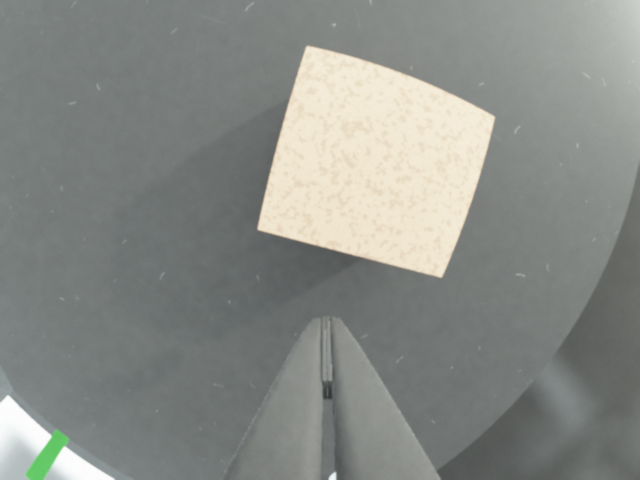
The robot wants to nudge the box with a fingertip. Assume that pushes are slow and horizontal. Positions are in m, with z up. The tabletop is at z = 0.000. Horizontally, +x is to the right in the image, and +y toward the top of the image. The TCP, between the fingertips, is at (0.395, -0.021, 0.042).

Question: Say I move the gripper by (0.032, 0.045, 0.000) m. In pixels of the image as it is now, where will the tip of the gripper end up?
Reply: (421, 209)

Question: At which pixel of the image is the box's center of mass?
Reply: (369, 163)

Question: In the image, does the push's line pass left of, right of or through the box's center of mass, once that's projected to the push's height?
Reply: Right of it

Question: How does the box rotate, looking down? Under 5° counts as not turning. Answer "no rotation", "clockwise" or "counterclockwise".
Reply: counterclockwise

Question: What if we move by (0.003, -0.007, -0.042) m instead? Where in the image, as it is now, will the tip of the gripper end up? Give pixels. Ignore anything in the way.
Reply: (330, 290)

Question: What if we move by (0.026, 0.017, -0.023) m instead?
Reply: (384, 260)

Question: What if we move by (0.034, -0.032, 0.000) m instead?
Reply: (400, 378)

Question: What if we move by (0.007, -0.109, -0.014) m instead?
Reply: (333, 439)

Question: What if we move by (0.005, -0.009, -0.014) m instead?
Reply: (337, 322)

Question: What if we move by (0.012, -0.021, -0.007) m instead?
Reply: (351, 354)

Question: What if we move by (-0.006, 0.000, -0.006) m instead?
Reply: (311, 317)
